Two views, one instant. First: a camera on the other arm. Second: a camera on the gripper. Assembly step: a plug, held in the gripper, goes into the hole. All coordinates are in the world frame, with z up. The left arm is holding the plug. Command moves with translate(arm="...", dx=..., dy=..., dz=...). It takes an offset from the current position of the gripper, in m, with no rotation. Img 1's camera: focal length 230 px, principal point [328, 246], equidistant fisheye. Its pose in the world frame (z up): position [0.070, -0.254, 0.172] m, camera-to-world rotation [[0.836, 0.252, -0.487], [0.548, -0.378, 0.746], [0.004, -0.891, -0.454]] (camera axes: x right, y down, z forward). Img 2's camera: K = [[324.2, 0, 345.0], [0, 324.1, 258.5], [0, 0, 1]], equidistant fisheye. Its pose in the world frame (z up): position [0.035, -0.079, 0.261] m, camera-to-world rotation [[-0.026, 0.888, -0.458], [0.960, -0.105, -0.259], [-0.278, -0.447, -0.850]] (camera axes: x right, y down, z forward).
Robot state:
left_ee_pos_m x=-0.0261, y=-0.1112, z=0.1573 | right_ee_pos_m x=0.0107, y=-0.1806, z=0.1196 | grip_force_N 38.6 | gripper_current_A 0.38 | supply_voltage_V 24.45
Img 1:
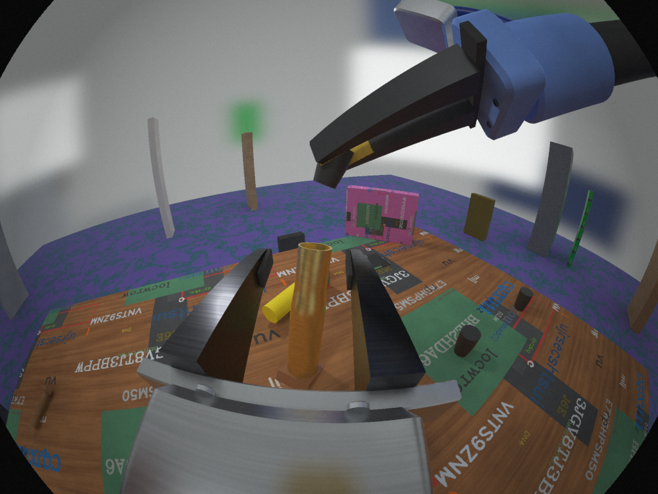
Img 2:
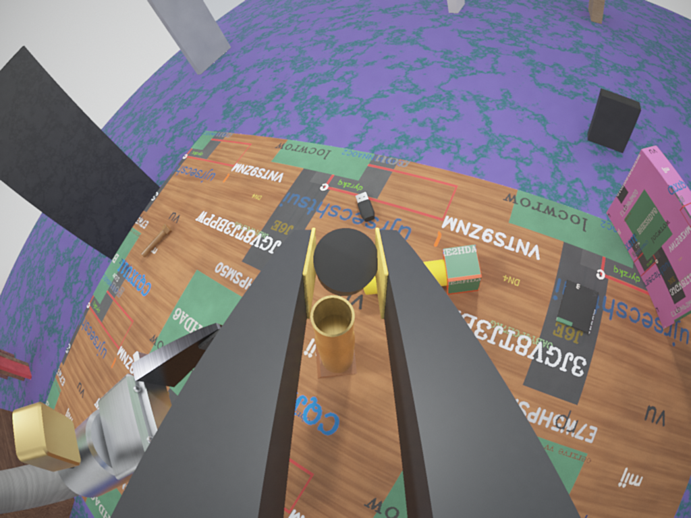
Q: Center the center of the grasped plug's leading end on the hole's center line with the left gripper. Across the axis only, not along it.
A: translate(arm="left", dx=0.0026, dy=-0.0055, dz=0.0017)
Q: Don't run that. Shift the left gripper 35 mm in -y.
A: translate(arm="left", dx=0.0000, dy=-0.0350, dz=0.0000)
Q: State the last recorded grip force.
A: 38.6 N
